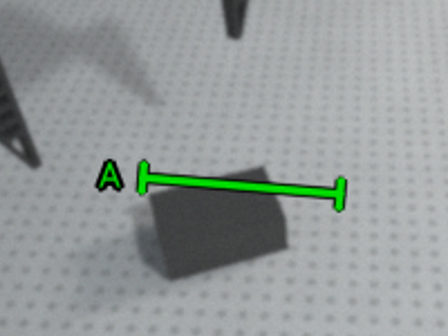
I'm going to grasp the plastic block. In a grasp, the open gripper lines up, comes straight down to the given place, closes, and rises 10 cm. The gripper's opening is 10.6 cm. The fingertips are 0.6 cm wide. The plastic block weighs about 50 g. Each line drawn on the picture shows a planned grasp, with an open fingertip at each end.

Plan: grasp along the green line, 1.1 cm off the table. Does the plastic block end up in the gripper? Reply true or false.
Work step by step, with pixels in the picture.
Open fingertips: (143, 177) and (340, 194)
Way in: clear.
The fingers overlap it by 1.3 cm from their tips.
They meet a corner or a slope.
That's too steep for friction to hold.
Answer: false
